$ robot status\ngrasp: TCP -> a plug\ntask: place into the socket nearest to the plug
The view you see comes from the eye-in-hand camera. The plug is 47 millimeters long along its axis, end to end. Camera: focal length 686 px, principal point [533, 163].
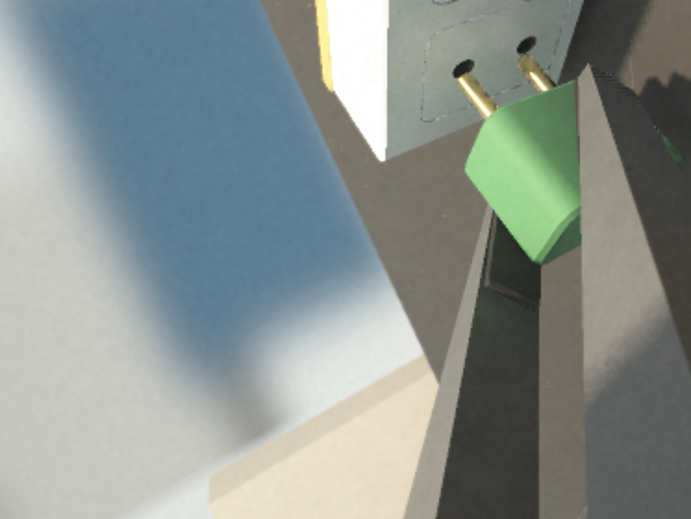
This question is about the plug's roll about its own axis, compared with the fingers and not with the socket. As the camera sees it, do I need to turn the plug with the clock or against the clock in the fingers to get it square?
with

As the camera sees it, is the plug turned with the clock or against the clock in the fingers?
against

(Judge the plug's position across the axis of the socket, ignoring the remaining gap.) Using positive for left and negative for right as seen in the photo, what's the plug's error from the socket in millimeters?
+2.1 mm

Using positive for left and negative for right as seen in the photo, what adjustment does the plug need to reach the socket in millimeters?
-2.1 mm

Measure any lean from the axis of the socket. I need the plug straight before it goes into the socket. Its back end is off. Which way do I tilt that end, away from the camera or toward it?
Toward the camera.

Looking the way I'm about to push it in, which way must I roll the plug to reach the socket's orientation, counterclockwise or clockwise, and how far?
Counterclockwise, 9°.

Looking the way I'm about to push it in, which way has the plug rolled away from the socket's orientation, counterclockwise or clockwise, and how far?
Clockwise, 9°.
